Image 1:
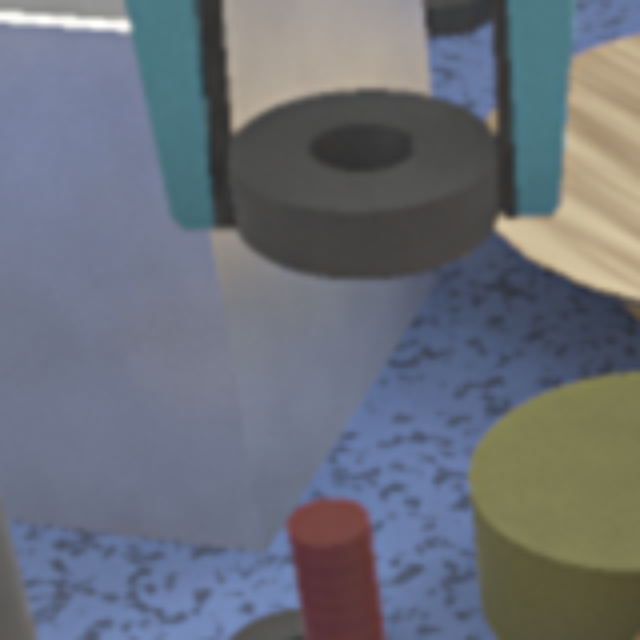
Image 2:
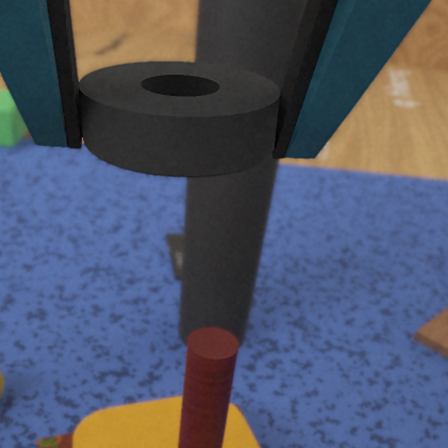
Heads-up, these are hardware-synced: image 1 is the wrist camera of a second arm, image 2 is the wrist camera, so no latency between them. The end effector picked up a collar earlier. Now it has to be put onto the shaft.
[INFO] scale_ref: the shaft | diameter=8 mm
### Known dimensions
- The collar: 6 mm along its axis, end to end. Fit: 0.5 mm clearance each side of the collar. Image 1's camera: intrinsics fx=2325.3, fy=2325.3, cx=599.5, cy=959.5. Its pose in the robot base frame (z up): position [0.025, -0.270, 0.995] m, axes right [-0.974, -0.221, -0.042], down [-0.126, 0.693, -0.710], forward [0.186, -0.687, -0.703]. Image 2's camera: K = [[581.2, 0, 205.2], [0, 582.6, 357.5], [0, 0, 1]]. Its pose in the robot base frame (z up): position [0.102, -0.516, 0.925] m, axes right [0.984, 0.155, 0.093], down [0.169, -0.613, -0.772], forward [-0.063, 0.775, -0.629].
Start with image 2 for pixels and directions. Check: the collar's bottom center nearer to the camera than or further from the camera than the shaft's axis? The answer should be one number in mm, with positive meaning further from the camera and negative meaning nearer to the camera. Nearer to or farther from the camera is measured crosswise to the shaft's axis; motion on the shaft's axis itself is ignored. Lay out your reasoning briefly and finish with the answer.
Image 2: bottom at (179, 141), shaft at (213, 342)
Image 1: bottom at (368, 217), shaft at (328, 521)
Let g be the gap along the axis, d the offset away from image 2's camera, and s the offset to the right in image 2
s ≈ -7.2 mm
In image 2 it looks 23.4 mm out along the axis: 0.79 g + 0.61 d + 0.03 s = 23.4
In image 1 it looks 25.0 mm out along the axis: 0.83 g - 0.53 d + 0.15 s = 25.0
Solving: g = 30.7 mm, d = -1.1 mm
So: -1.1
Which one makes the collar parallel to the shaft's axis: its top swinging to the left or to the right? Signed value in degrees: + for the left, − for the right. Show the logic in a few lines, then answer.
Bottom at (179, 141)
10 mm back along its center line: (181, 48)
If it were straight, that would be at (185, 48)
The difference has a component of 4.2 px to the left
At about 9.18 px/mm, that's 4.2 / 9.18 = 0.5 mm
Its top leans asin(0.5 / 10) = 3° that way, so its bottom points to the right
So: -3
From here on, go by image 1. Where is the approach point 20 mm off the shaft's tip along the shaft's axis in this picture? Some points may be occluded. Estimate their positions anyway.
(300, 332)
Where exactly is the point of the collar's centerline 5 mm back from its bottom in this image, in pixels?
(364, 161)
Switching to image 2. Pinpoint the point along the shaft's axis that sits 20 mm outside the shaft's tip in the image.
(228, 224)
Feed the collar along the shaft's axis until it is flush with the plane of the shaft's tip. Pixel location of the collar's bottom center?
(166, 342)
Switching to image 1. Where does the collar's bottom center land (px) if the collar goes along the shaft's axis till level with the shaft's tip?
(404, 516)
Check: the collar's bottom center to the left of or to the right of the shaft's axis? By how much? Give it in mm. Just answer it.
Right, 7.2 mm
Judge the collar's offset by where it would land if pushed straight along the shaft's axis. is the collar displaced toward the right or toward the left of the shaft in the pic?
toward the right
